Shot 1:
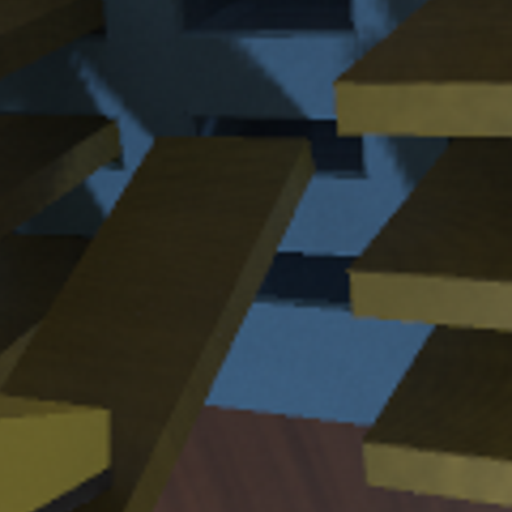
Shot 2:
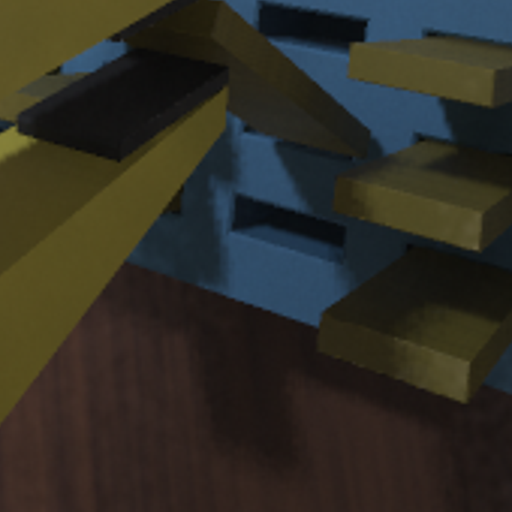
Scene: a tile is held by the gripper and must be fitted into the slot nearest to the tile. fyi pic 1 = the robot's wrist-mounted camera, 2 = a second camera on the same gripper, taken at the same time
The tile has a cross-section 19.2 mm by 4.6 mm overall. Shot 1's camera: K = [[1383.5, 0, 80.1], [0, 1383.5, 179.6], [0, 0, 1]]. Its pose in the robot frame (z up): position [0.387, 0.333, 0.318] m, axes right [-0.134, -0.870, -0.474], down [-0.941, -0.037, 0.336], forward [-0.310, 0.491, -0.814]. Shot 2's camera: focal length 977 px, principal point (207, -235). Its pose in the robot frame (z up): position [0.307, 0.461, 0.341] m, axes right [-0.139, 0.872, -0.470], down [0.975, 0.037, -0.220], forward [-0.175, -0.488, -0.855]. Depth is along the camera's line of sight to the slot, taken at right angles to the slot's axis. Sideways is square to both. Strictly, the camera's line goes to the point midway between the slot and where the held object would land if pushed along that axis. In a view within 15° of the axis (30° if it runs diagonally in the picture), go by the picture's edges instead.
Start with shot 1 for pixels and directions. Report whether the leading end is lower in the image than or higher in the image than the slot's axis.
lower
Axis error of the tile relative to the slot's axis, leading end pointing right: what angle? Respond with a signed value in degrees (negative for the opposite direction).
-3
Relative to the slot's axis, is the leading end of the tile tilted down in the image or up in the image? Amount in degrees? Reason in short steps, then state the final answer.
Leading end at (234, 151)
30 mm back along its center line: (139, 326)
If it were straight, that would be at (121, 246)
The difference has a component of 83.4 px down in the image
At about 8.72 px/mm, that's 83.4 / 8.72 = 9.6 mm
Its tail end leans asin(9.6 / 30) = 19° that way, so its leading end points up in the image
=> up, 19°
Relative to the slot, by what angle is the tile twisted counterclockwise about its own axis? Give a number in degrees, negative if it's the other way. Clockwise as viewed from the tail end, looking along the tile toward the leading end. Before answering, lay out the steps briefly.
Across its leading end, its midline runs from (162, 149) to (311, 154)
Matched to the slot, that would run from (162, 149) to (311, 154)
So it's rolled about 0°
=> 0
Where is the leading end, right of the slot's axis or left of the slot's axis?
left
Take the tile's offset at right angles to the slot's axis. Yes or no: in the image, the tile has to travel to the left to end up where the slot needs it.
No
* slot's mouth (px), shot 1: (275, 145)
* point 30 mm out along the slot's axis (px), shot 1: (168, 239)
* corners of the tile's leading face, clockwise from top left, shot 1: (157, 134), (308, 138), (315, 169), (166, 164)
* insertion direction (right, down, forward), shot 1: [0.47, -0.34, 0.81]
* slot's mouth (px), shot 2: (297, 127)
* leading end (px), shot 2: (316, 133)
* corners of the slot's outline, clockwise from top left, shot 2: (246, 97), (355, 122), (350, 160), (242, 133)
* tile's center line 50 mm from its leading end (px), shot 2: (199, 44)
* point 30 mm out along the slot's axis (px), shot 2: (219, 147)
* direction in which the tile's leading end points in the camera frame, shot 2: [0.40, 0.52, 0.75]
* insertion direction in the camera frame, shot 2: [0.47, 0.22, 0.85]
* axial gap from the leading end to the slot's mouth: 1.9 mm
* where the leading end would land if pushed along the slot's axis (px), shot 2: (320, 132)
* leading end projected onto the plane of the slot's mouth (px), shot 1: (241, 146)
